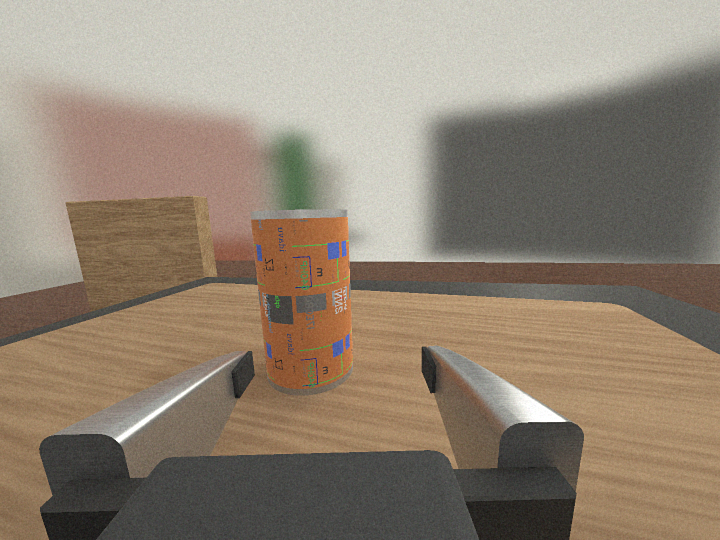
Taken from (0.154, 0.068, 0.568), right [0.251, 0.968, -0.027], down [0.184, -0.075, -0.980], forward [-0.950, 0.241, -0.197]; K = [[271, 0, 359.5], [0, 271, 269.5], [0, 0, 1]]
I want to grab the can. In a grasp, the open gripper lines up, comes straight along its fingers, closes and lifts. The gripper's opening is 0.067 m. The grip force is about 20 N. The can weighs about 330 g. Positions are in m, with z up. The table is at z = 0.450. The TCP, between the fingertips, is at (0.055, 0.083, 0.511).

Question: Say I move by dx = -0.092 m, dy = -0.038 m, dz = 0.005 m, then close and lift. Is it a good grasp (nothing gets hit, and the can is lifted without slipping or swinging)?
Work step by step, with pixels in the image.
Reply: Open fingertips: (210, 296) and (307, 294)
Their height above the table: 0.066 m
Way in: a finger hits the can at (303, 293).
Answer: No.
